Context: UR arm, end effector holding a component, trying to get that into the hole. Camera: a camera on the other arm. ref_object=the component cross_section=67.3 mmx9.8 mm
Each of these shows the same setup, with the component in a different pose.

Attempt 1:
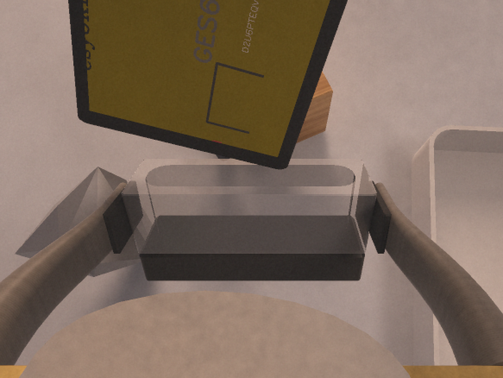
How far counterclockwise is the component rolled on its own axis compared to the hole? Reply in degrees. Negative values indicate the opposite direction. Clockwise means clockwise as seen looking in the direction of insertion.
0
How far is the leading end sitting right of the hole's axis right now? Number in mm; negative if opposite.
-20
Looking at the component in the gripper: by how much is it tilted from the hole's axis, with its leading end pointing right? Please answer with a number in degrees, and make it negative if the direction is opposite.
-15
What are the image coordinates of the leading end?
[188, 140]
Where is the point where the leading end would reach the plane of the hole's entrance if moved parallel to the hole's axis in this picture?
[194, 176]

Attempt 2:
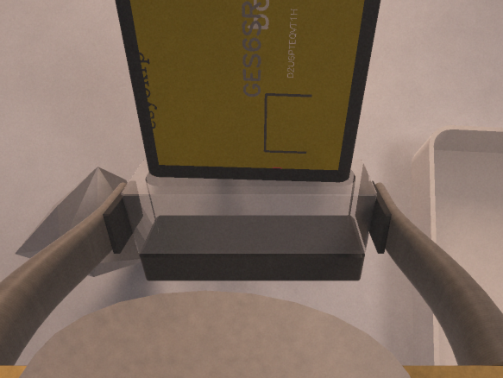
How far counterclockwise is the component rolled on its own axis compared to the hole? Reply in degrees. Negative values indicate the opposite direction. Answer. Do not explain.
0
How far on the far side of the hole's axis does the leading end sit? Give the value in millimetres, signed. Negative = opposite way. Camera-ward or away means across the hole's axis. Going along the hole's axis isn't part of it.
-2
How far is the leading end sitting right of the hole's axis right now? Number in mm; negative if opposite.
0
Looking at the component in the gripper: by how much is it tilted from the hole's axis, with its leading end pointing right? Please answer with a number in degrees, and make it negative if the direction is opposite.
-2
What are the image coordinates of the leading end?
[249, 173]
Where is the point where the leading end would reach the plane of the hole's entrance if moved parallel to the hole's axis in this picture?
[250, 178]

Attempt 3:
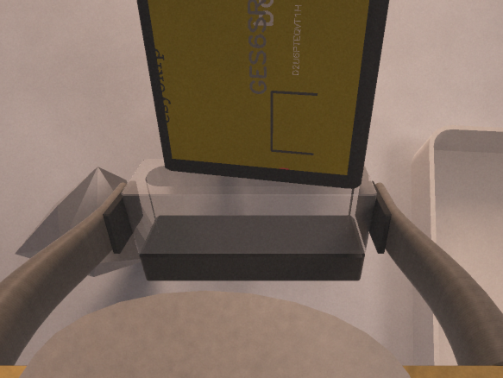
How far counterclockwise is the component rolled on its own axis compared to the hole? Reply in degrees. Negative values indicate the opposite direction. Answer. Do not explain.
-11
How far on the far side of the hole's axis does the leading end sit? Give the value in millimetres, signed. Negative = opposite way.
-3
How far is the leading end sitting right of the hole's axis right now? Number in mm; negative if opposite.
3
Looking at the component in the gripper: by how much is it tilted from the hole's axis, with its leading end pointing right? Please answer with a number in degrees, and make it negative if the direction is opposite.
-1
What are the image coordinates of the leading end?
[259, 173]
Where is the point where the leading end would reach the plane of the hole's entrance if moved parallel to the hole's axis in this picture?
[260, 179]

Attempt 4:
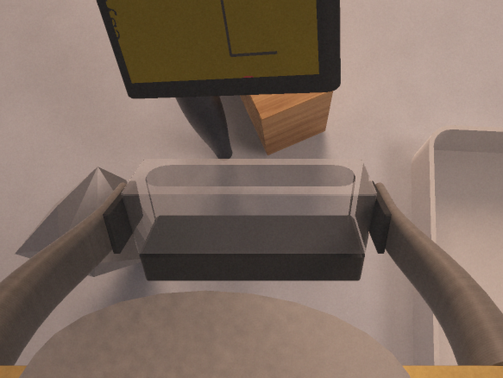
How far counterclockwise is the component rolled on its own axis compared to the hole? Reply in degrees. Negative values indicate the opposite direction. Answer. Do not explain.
-15
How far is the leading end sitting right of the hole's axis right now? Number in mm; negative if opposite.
-6
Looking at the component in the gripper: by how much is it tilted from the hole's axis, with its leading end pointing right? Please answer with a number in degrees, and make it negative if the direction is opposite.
6
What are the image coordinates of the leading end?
[227, 91]
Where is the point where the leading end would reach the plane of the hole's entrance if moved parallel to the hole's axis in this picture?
[234, 175]

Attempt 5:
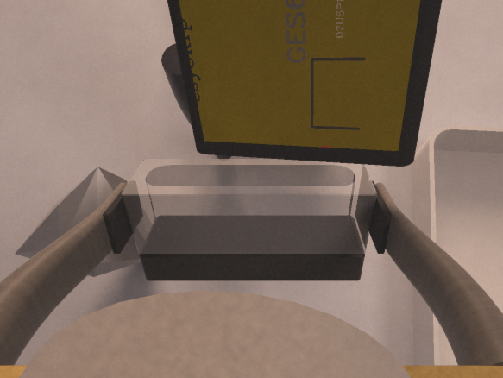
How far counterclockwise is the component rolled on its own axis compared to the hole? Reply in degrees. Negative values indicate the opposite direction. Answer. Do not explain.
-14
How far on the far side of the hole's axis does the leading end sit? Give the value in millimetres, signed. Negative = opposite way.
-8
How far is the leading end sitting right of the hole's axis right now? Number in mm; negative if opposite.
16
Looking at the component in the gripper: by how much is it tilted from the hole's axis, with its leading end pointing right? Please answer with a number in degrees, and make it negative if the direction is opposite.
3
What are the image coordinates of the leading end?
[298, 154]
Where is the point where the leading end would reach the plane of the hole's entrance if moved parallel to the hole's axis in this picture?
[297, 187]

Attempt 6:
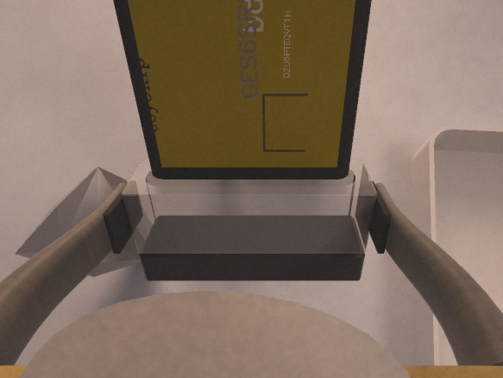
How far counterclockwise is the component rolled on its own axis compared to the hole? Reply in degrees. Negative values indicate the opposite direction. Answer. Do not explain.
0
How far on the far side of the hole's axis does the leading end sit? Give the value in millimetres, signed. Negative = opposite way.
0
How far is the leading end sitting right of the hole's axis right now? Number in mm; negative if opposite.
0
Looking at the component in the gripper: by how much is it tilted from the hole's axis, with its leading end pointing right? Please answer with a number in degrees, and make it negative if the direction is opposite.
0
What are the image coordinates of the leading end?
[250, 173]
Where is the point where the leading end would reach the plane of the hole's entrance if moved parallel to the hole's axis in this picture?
[250, 175]
